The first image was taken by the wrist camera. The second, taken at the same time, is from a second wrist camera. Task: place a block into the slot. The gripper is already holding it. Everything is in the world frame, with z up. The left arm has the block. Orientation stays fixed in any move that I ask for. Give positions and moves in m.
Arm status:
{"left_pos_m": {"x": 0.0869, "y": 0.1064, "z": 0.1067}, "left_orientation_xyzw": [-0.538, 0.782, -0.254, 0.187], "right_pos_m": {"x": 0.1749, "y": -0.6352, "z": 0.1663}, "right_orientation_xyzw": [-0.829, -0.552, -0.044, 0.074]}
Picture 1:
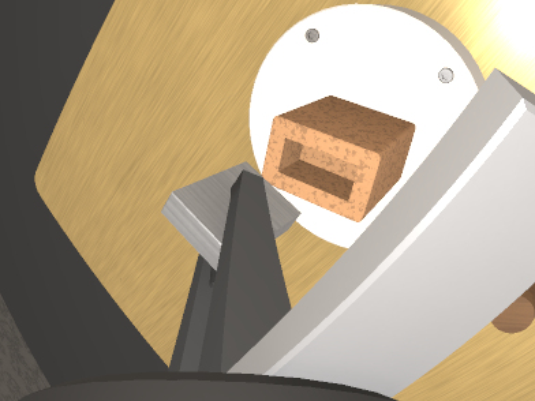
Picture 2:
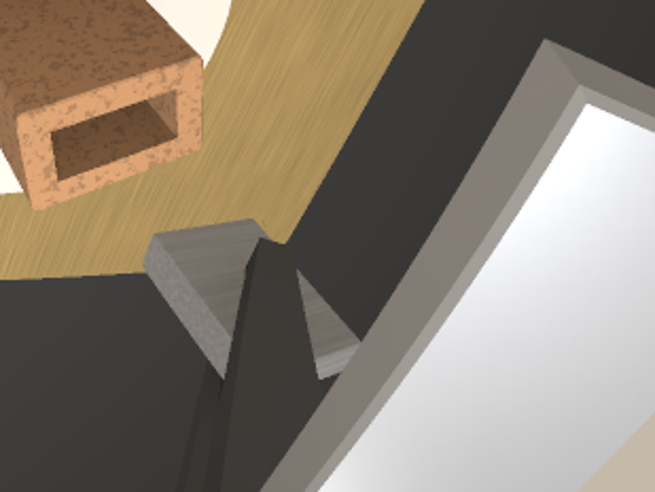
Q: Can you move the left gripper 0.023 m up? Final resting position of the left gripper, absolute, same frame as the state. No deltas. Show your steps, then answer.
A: Now at {"x": 0.0869, "y": 0.1064, "z": 0.1067}
Move by {"x": 0.0000, "y": 0.0000, "z": 0.0230}
x: 0.0869 + 0.0000 = 0.0869
y: 0.1064 + 0.0000 = 0.1064
z: 0.1067 + 0.0230 = 0.1297
Final answer: {"x": 0.0869, "y": 0.1064, "z": 0.1297}

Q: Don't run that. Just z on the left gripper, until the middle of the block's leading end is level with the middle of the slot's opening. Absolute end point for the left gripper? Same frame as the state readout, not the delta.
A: {"x": 0.0869, "y": 0.1064, "z": 0.0784}
